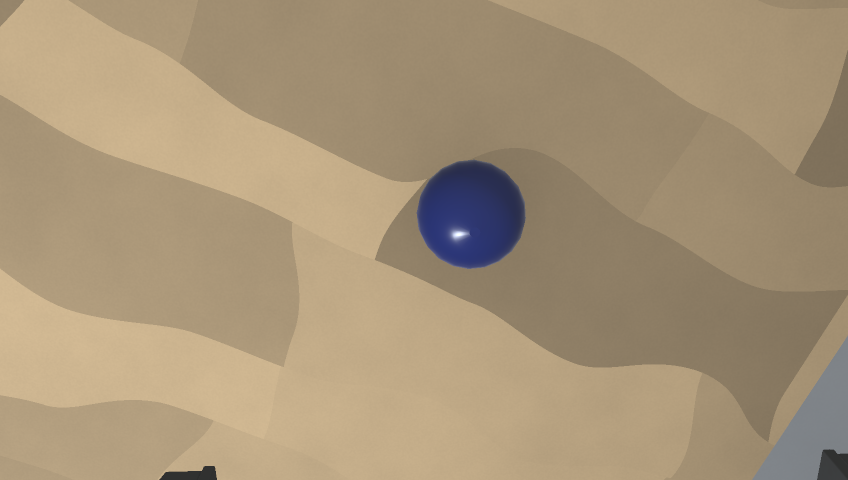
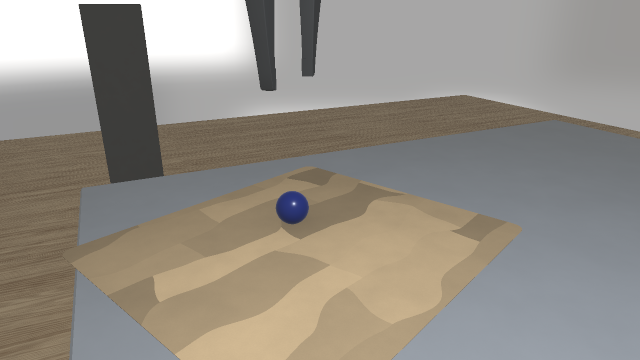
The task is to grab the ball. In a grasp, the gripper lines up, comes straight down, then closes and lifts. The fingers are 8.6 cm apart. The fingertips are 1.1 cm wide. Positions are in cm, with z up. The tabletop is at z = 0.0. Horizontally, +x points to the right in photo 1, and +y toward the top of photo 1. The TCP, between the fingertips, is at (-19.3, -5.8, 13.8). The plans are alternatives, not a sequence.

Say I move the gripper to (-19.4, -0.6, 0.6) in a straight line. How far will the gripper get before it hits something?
All the way

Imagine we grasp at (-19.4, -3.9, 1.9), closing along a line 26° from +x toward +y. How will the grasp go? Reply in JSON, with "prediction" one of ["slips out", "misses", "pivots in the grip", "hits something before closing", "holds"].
{"prediction": "slips out"}

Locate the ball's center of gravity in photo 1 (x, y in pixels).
(471, 214)
